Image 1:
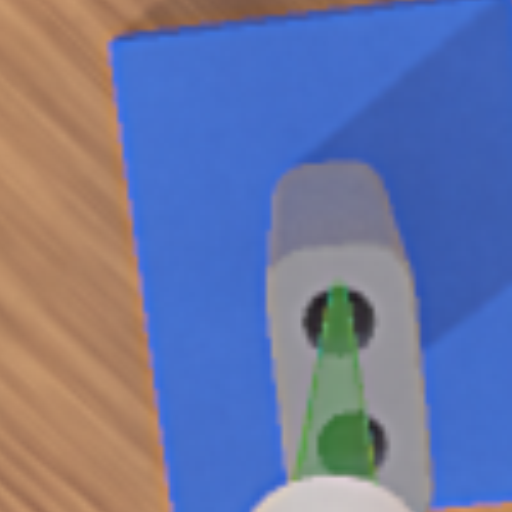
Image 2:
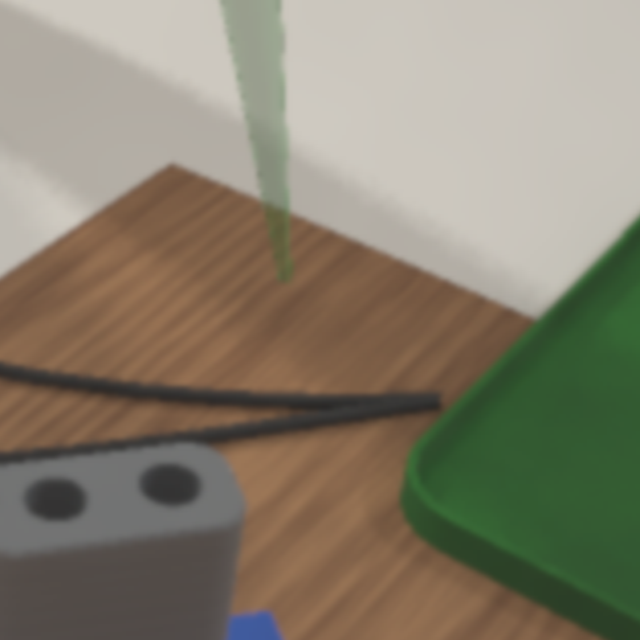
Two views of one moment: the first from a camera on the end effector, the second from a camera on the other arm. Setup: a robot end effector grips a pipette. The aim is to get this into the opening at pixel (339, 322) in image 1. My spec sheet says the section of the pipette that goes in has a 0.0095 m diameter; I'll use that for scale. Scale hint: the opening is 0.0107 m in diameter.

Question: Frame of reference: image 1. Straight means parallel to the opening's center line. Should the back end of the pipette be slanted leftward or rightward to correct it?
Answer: It should be slanted rightward.

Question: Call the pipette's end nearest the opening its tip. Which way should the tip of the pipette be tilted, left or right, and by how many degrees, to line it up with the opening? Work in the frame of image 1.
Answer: Left, 2 degrees

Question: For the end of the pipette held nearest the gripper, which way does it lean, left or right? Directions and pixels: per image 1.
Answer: left

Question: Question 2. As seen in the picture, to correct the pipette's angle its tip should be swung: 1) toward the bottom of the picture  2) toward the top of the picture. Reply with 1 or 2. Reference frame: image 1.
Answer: 1

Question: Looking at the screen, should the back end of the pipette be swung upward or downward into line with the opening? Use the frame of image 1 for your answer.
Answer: upward

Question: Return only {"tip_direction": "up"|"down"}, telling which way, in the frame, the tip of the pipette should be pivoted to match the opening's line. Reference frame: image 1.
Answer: {"tip_direction": "down"}

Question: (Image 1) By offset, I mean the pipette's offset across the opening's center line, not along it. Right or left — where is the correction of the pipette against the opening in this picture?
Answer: Right

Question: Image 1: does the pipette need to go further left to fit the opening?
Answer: no

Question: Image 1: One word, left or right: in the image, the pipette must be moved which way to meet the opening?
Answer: right

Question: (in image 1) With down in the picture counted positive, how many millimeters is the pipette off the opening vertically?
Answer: -15.1 mm

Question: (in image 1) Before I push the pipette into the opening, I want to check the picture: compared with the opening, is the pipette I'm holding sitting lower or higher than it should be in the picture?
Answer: higher
